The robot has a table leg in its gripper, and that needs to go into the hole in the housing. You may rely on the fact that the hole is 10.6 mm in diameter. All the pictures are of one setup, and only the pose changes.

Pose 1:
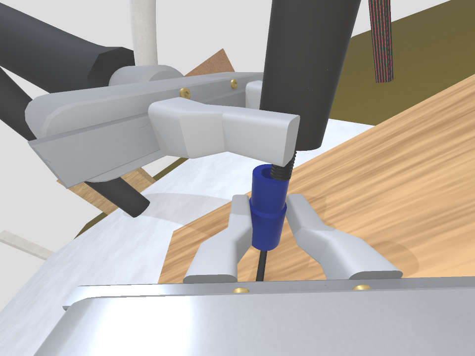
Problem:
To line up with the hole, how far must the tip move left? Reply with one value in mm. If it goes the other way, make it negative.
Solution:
4.5
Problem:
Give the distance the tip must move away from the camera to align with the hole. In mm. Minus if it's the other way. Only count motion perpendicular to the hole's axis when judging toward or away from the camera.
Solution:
2.5
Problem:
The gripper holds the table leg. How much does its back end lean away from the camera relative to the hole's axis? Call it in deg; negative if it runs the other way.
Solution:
4
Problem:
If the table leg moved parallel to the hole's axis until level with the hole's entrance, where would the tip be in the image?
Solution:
[280, 176]
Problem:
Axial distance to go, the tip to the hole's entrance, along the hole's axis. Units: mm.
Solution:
0.5 mm

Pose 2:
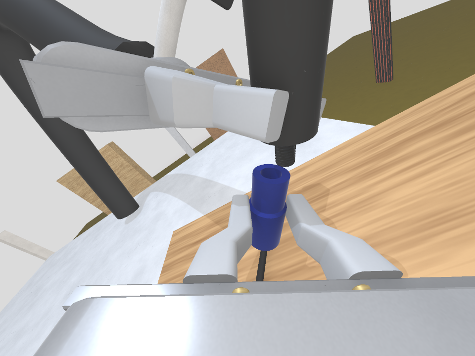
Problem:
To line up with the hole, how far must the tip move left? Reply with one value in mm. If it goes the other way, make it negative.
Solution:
6.0
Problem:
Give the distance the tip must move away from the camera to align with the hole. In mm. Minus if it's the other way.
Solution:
-8.1
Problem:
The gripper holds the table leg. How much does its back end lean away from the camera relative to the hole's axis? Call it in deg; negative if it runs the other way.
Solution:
-11
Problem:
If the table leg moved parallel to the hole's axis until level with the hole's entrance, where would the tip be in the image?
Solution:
[284, 166]
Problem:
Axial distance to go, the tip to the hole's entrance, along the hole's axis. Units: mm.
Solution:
3.2 mm

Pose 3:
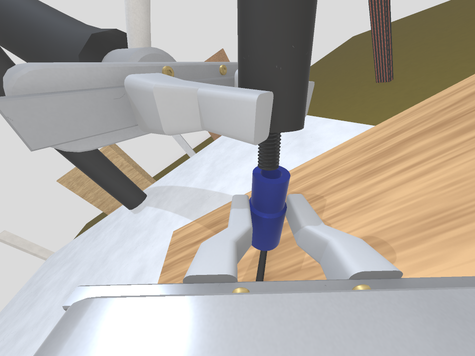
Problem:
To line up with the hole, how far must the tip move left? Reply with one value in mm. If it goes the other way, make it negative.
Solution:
-1.7
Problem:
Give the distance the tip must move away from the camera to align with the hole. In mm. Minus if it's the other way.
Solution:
3.2
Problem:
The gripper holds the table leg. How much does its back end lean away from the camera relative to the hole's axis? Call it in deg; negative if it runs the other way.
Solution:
7
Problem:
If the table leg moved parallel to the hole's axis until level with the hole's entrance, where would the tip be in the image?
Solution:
[267, 176]
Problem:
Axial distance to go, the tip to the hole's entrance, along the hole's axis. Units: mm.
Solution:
5.3 mm

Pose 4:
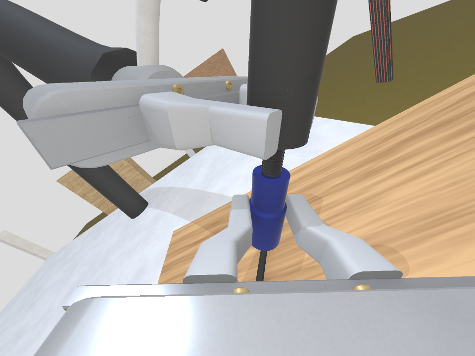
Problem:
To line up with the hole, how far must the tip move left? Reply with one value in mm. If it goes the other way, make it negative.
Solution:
0.0
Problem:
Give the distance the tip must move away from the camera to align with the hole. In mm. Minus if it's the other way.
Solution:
0.0
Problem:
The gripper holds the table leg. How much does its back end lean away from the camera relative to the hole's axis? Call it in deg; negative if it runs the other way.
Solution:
0
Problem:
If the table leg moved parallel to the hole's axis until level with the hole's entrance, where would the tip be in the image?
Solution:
[271, 173]
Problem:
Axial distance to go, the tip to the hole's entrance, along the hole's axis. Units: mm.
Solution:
0.5 mm

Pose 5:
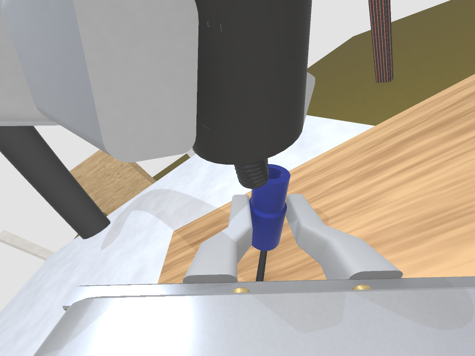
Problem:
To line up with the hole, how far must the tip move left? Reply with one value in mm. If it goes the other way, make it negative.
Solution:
-6.5
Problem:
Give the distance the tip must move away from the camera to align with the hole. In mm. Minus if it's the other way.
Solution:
27.1
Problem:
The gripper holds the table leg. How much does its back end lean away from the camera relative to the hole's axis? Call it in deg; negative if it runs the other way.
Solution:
-14
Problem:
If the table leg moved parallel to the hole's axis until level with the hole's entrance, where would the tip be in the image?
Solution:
[251, 210]
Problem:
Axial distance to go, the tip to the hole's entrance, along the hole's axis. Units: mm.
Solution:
14.4 mm

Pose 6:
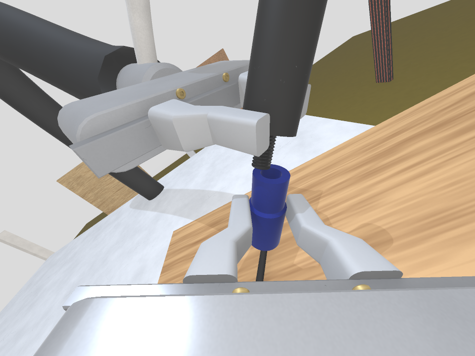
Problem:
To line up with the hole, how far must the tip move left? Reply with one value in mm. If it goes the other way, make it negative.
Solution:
-5.5
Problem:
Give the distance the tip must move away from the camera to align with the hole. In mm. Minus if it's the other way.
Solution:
-3.4
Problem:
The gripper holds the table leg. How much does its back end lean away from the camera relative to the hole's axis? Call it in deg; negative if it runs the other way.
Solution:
12
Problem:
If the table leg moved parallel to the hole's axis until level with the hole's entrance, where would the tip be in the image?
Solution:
[260, 168]
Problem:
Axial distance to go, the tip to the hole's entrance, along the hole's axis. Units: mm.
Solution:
1.2 mm

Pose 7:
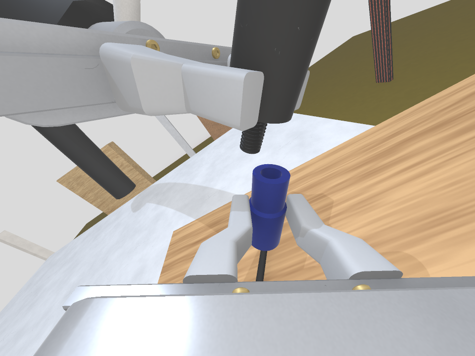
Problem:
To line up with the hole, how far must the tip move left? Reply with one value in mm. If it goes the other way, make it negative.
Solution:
-11.1
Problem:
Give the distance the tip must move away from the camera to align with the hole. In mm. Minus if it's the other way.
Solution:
-0.2
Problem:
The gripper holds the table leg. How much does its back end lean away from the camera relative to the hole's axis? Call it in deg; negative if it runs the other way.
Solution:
-6
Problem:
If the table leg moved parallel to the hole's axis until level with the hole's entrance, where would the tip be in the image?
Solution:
[249, 171]
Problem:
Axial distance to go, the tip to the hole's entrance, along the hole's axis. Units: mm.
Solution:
12.4 mm

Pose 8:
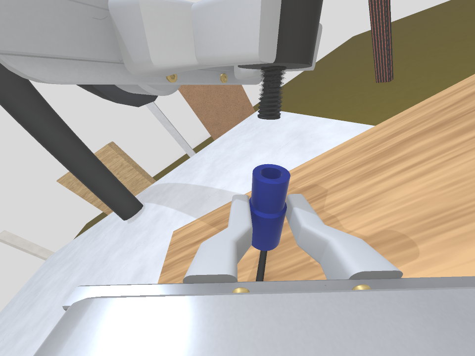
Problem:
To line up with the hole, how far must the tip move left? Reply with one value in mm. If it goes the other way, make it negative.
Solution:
-3.8
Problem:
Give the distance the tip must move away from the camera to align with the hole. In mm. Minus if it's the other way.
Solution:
-2.1
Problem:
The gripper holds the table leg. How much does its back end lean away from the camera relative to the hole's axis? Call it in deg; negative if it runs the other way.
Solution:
4
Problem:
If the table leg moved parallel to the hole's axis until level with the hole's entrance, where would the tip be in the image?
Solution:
[263, 170]
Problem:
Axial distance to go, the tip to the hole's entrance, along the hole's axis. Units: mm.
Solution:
26.2 mm
